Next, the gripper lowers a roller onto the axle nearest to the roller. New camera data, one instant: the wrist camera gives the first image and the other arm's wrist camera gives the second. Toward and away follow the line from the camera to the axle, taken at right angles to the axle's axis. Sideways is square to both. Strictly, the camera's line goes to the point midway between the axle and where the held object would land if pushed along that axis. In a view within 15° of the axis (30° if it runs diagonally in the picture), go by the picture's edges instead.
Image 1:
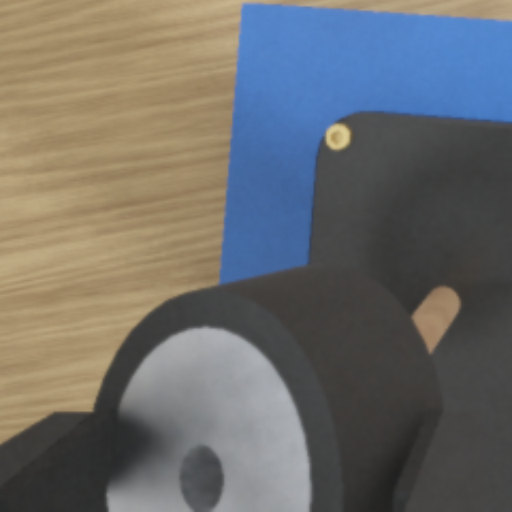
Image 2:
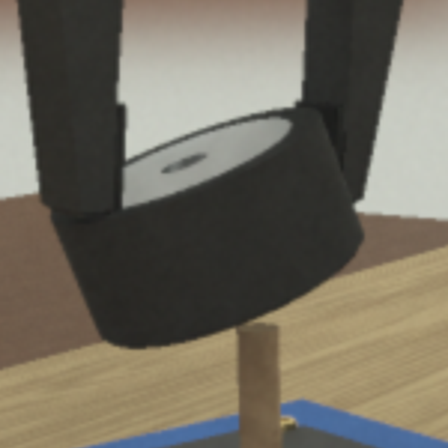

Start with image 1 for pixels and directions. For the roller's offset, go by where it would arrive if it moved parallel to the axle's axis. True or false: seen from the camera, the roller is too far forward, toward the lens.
False

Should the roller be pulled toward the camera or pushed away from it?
pulled

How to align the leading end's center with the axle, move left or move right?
right

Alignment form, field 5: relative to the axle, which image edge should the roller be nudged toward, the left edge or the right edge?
Right edge
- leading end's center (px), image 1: (324, 417)
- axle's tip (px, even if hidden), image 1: (390, 376)
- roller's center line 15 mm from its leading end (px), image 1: (244, 457)
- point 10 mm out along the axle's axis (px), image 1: (366, 408)
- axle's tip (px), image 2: (257, 327)
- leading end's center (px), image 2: (231, 284)
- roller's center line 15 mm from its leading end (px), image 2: (198, 201)
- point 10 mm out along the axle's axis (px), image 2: (256, 269)
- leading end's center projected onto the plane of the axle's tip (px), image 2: (233, 336)
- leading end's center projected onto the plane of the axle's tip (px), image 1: (348, 388)

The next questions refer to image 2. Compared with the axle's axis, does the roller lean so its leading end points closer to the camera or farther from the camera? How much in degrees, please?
6° farther
